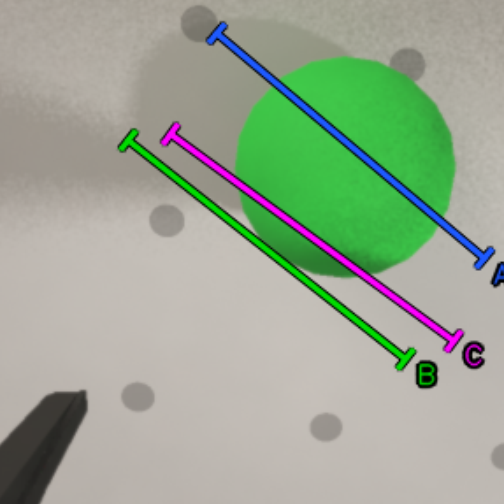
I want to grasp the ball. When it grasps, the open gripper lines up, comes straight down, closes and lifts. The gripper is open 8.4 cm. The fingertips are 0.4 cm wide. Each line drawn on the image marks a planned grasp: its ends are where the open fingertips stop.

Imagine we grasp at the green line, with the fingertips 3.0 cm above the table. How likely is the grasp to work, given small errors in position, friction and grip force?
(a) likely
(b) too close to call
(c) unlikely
c
